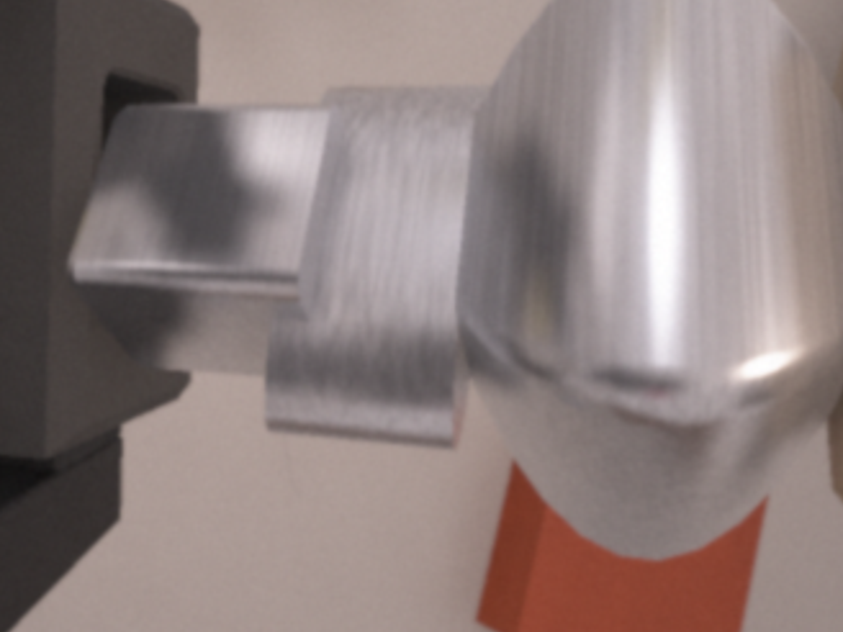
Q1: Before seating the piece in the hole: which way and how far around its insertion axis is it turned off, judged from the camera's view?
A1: clockwise 32°
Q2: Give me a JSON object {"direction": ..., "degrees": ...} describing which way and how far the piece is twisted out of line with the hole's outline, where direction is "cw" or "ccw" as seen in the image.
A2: {"direction": "cw", "degrees": 32}
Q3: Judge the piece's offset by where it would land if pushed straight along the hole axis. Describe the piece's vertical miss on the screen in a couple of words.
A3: Too far down
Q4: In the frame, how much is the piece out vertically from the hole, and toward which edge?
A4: 5.1 mm, toward the bottom edge
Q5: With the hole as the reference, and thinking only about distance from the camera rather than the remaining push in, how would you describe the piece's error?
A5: Closer to the camera than the target
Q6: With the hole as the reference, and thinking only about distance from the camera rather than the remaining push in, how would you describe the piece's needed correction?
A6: Further from the camera
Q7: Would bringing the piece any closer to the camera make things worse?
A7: Yes
